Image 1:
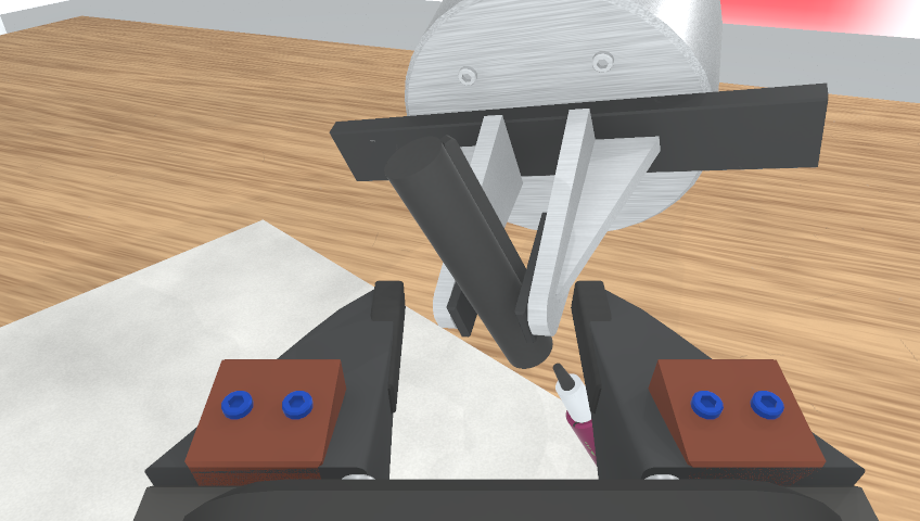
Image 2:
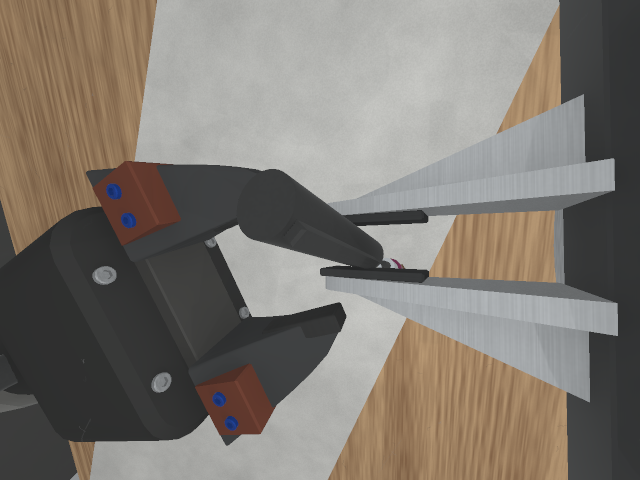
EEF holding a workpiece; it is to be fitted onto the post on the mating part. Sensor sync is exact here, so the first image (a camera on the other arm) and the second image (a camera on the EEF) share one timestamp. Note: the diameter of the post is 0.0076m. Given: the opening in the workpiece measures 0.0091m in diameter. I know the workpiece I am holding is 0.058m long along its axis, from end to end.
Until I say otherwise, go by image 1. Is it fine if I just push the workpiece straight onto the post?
No. Tilt the workpiece's rear end 4.4 degrees further from the camera, pivoting on its leading end. Move the workpiece 3.2 mm to the right and 2.0 mm further from the camera. Then push it straight on.

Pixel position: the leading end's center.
[530, 348]

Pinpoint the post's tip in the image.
[557, 366]

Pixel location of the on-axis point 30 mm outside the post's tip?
[505, 283]

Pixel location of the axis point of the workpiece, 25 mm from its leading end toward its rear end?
[487, 278]

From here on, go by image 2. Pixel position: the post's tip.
[383, 263]

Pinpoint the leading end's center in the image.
[367, 254]

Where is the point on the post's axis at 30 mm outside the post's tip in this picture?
[365, 246]

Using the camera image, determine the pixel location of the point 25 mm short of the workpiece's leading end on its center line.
[342, 241]

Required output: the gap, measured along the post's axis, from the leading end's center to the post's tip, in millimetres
11.7

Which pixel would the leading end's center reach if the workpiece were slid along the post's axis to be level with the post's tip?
[374, 259]

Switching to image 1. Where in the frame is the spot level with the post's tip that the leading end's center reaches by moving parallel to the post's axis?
[549, 378]
